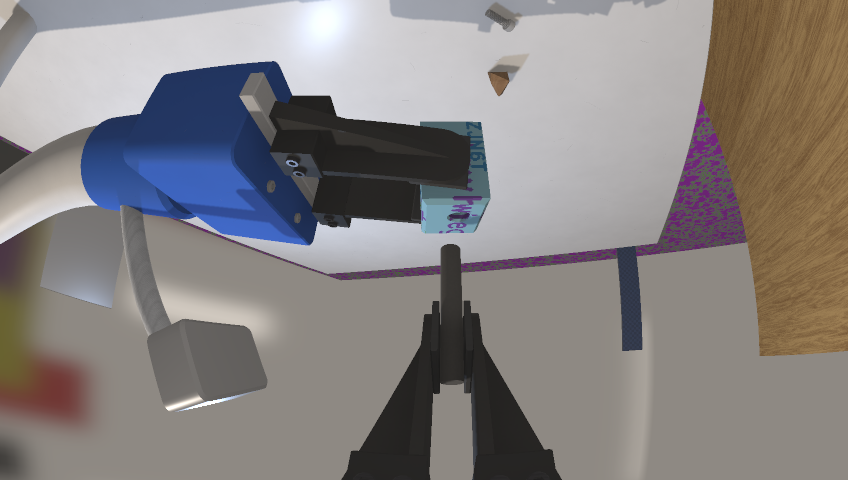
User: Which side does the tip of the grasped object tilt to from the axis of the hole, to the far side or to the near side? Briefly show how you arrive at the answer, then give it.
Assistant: If it were straight, the grasped object would be seen about 73° from end-on
It's seen about 55° from end-on
Its rear end leans 73 - 55 = 18° to the near side, so its tip points to the far side
So: Far side
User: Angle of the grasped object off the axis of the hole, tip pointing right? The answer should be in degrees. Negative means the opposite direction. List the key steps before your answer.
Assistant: Tip at (450, 249)
50 mm back along its center line: (451, 372)
If it were straight, that would be at (455, 376)
The difference has a component of 2.7 px left
At about 2.82 px/mm, that's 2.7 / 2.82 = 1.0 mm
Its rear end leans asin(1.0 / 50) = 1° that way, so its tip points right
So: 1
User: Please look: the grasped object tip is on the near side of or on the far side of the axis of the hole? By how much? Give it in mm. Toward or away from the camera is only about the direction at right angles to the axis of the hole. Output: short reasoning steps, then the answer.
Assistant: Tip at (450, 249), hole at (459, 217)
Gap along the axis ≈ 12.2 mm
Pushed straight in, it lands at (448, 221)
Its miss has a component of 3.5 px to the far side
Scale that way ≈ 0.9 px/mm
Offset = 3.5 / 0.9 = 3.9 mm
So: Far side, 3.9 mm
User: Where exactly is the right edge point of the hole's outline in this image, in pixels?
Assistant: (470, 216)
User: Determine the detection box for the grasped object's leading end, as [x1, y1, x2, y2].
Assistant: [440, 243, 460, 255]
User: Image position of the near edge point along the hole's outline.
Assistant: (459, 213)
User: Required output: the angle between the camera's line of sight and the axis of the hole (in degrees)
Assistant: 68°
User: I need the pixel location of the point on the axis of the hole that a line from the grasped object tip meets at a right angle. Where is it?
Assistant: (461, 246)
